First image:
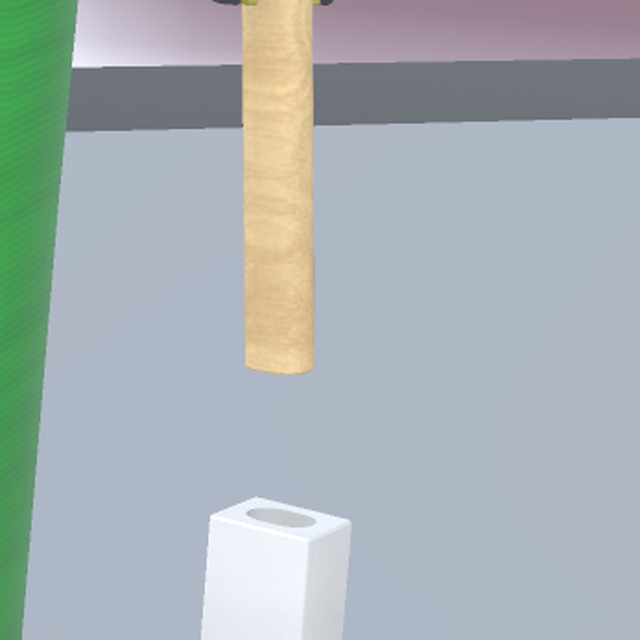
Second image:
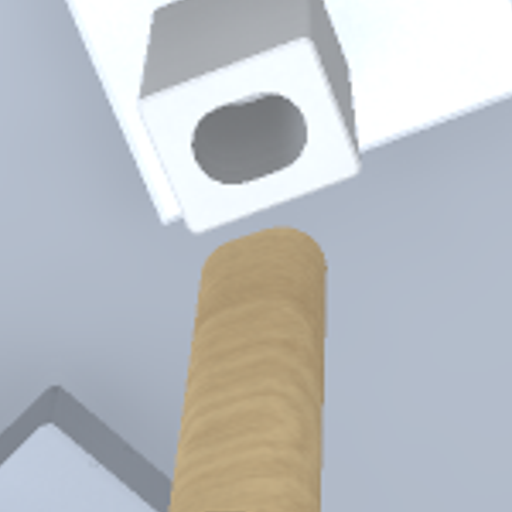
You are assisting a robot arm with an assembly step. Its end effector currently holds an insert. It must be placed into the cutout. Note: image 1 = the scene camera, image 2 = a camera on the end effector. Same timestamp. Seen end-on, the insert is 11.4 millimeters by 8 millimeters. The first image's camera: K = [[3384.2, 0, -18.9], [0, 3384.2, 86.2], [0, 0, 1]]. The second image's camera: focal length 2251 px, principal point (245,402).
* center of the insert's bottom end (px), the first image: (279,368)
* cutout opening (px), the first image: (281,517)
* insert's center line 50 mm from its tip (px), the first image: (277,57)
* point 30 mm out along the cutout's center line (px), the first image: (295,335)
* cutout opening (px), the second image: (249,138)
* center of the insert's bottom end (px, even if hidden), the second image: (263,271)
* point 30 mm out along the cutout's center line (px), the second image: (247,248)
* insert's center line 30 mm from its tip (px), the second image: (249,441)
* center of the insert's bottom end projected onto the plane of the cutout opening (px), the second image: (263,177)
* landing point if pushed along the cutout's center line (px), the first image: (267,522)
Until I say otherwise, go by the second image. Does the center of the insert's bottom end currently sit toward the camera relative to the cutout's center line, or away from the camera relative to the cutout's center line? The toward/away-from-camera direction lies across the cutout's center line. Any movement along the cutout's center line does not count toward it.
away
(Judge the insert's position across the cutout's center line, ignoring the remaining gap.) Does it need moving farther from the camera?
No.
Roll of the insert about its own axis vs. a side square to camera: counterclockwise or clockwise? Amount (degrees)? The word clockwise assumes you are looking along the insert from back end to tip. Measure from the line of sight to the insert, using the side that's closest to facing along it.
counterclockwise, 25°
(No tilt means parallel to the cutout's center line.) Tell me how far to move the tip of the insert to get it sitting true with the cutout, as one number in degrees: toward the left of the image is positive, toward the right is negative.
2°
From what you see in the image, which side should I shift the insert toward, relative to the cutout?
The left
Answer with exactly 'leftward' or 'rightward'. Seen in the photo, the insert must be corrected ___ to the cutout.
leftward
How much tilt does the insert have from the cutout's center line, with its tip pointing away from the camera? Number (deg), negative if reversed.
-5
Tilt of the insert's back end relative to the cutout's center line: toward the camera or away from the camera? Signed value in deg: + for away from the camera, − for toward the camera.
5
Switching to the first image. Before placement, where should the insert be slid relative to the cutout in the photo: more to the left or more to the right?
It should be slid more to the right.
